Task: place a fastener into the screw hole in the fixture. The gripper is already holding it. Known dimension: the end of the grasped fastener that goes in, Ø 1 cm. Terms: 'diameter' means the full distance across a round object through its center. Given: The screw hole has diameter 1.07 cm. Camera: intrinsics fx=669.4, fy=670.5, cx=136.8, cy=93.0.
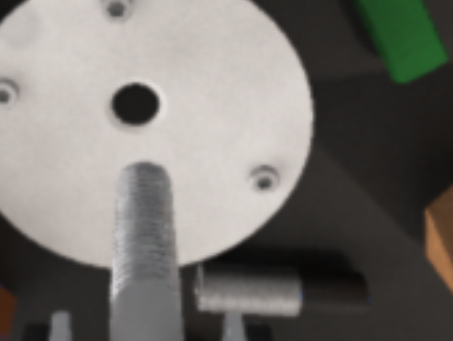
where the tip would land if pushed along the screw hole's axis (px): [142, 109]
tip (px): [144, 182]
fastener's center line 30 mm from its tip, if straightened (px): [146, 307]
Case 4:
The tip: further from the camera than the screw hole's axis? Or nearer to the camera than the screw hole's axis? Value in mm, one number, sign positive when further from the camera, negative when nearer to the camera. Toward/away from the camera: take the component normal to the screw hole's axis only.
+1
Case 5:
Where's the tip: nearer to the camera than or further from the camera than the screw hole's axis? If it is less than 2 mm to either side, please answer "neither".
neither
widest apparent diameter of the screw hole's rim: 50 px
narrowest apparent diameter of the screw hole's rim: 43 px
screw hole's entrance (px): [135, 106]
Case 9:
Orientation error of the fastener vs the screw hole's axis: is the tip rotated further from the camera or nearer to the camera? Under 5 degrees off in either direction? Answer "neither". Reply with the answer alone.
neither
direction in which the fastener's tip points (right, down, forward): [0.00, -0.46, 0.89]
